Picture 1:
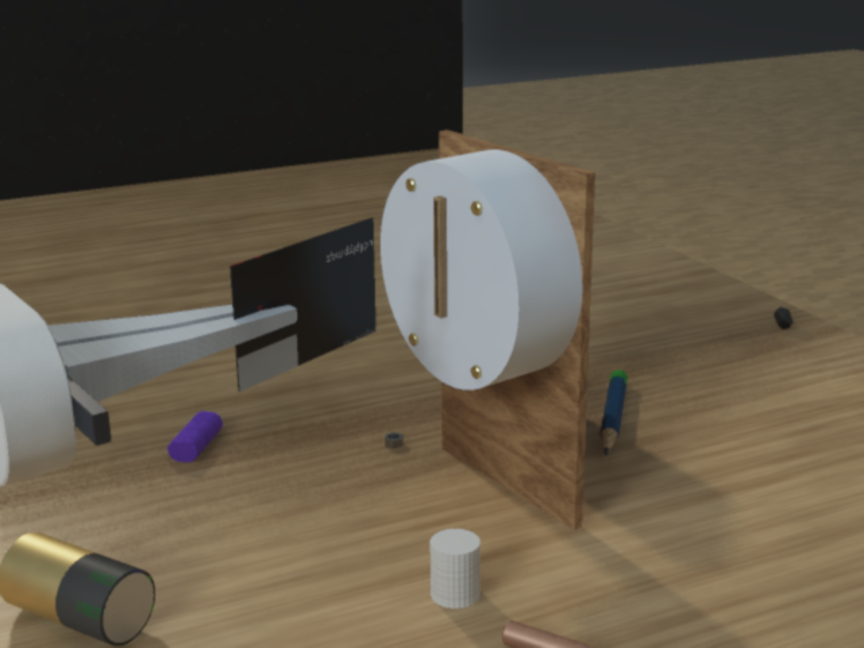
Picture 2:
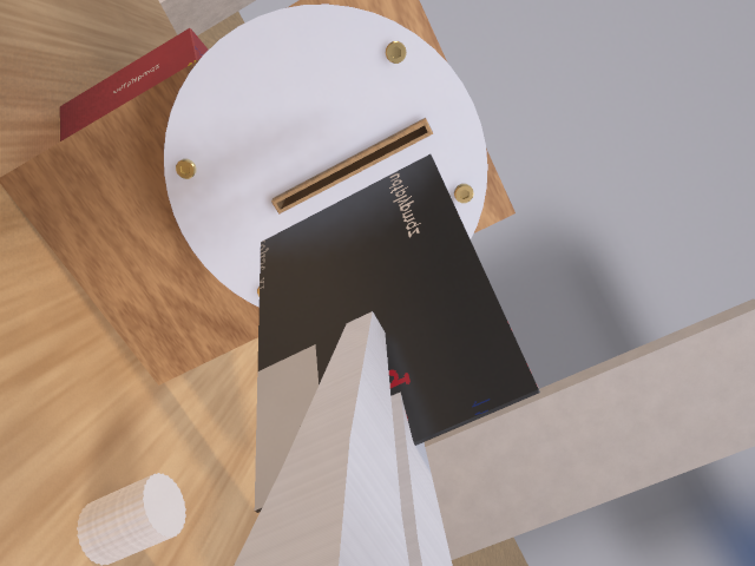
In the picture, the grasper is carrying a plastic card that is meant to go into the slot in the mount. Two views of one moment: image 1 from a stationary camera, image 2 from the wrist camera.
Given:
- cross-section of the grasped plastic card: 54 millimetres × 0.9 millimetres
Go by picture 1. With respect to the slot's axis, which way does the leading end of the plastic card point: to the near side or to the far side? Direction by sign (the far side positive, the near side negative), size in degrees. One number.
15
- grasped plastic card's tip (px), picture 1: [374, 275]
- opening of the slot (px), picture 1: [436, 258]
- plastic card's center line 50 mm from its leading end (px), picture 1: [297, 305]
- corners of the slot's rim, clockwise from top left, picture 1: [434, 200], [437, 201], [438, 315], [435, 313]
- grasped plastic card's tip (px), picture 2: [343, 199]
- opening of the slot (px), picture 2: [350, 168]
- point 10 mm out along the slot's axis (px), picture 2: [349, 176]
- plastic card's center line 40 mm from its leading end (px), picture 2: [360, 288]
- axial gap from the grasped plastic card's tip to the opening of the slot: 34.8 mm
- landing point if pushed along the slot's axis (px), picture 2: [349, 170]
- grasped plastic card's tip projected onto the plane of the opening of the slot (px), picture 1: [436, 260]
